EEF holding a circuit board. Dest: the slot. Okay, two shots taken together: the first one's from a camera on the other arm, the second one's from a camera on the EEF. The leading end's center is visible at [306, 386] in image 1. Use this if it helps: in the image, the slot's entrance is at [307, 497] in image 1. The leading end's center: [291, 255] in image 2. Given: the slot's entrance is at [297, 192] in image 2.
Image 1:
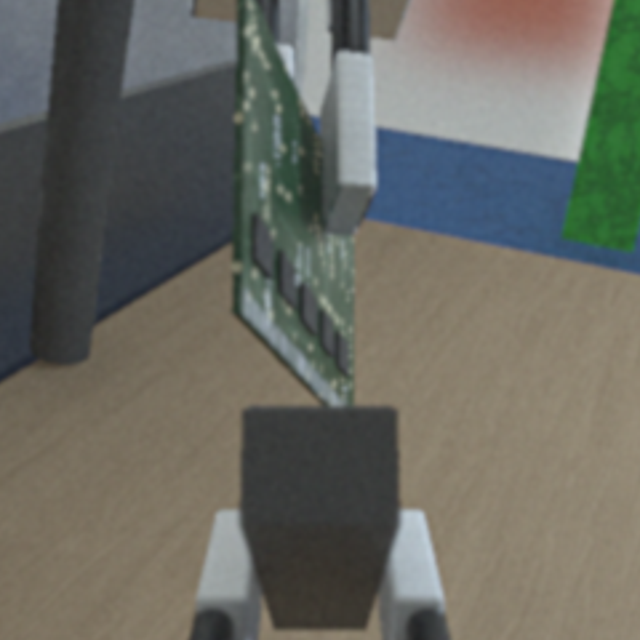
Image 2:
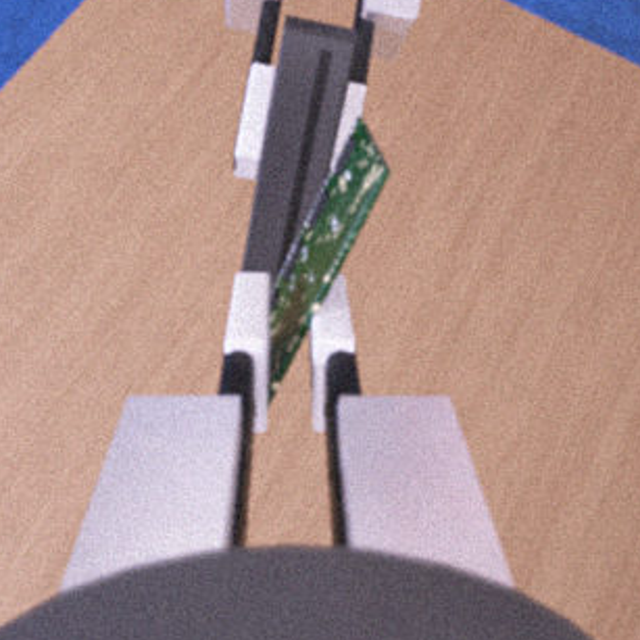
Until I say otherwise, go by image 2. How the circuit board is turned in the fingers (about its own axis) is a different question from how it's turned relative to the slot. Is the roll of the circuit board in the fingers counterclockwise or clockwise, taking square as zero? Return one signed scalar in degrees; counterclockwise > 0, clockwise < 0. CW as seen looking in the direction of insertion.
-25

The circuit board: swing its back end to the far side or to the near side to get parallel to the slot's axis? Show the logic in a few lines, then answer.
Leading end at [291, 255]
50 mm back along its center line: [291, 343]
If it were straight, that would be at [286, 367]
The difference has a component of 23.8 px to the near side
At about 4.2 px/mm, that's 23.8 / 4.2 = 5.7 mm
Its back end leans asin(5.7 / 50) = 7° that way, so its leading end points to the far side
Final answer: far side

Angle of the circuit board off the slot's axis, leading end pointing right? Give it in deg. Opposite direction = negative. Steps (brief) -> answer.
Leading end at [291, 255]
50 mm back along its center line: [291, 343]
If it were straight, that would be at [286, 367]
The difference has a component of 4.3 px right
At about 5.06 px/mm, that's 4.3 / 5.06 = 0.8 mm
Its back end leans asin(0.8 / 50) = 1° that way, so its leading end points left
Final answer: -1

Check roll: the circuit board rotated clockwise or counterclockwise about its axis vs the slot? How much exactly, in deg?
clockwise, 14°

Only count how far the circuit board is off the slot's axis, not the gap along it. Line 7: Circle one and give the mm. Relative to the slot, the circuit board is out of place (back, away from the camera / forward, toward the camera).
Back, away from the camera, 8.1 mm
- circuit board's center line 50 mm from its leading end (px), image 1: [306, 140]
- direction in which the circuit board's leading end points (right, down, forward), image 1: [0.00, 0.98, -0.18]
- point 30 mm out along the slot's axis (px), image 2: [295, 237]
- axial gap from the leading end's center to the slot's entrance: 23.9 mm
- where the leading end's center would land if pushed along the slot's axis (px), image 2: [293, 218]
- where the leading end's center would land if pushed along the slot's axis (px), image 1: [305, 510]

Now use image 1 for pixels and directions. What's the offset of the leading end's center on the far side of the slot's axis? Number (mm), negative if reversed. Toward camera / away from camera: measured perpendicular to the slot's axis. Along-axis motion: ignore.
+8.1

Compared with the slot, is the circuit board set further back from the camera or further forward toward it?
Further back
